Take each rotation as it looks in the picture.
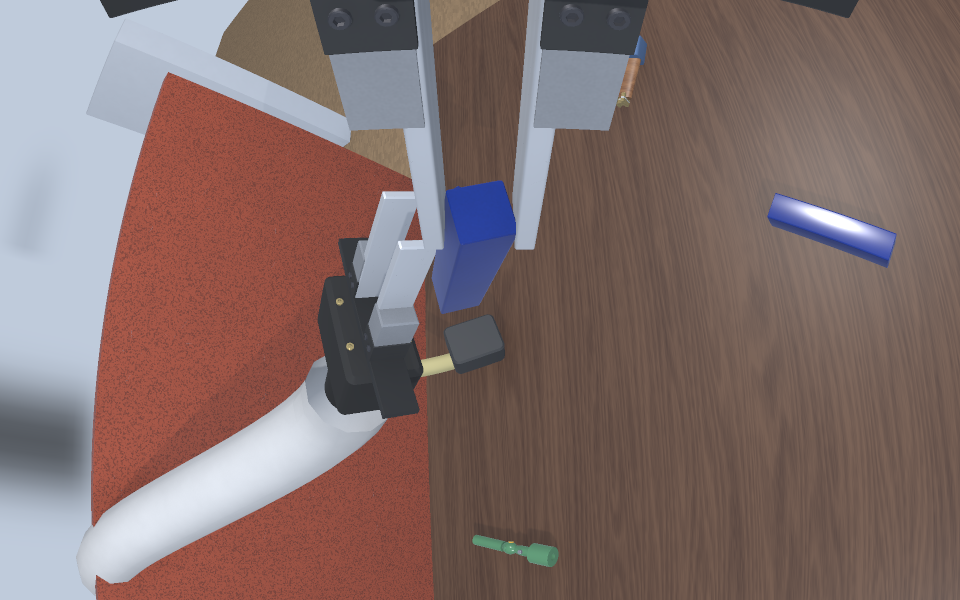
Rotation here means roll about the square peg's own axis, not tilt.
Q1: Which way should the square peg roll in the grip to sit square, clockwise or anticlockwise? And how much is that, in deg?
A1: Clockwise, 16 degrees
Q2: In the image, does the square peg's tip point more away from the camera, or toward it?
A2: Away
